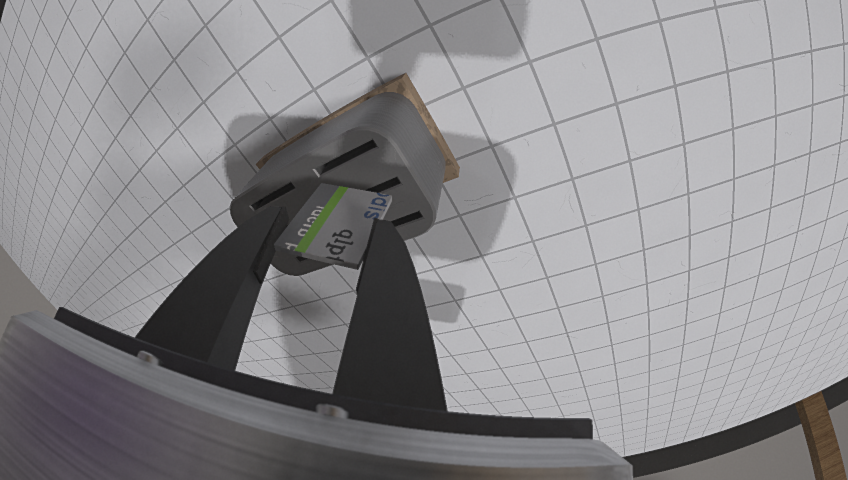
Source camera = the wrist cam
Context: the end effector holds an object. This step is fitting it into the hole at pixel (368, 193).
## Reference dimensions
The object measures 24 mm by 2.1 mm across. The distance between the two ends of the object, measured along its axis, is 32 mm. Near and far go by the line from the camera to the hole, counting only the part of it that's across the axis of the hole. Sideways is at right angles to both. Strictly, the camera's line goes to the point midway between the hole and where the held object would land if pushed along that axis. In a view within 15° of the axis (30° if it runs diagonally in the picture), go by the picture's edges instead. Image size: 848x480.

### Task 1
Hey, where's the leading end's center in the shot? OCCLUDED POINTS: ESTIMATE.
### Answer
(356, 191)
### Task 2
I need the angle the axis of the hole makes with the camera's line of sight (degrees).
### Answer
37
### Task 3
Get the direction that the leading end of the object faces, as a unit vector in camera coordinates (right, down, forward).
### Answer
[0.21, -0.63, 0.75]
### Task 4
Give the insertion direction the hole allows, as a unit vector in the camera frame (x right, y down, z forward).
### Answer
[0.15, -0.65, 0.74]
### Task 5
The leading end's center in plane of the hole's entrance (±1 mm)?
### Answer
no
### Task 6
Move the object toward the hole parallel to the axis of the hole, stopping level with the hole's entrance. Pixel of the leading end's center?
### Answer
(363, 178)
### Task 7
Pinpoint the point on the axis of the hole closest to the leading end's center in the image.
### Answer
(361, 207)
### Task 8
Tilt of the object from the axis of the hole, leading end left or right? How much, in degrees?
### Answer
4° right
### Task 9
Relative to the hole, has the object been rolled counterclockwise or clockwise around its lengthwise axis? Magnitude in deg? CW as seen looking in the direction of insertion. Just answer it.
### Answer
34° clockwise
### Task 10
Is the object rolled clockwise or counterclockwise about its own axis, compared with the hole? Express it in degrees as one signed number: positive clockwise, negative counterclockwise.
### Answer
34
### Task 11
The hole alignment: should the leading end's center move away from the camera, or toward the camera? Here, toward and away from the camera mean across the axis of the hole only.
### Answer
away
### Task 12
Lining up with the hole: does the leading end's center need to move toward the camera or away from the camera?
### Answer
away
